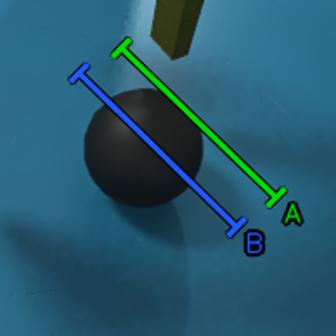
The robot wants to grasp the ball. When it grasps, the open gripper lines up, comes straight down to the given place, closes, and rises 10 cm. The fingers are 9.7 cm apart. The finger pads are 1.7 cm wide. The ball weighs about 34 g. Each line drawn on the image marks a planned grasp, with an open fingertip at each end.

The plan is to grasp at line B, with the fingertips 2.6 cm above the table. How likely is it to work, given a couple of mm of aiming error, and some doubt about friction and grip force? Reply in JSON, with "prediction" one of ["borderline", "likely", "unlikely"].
{"prediction": "likely"}
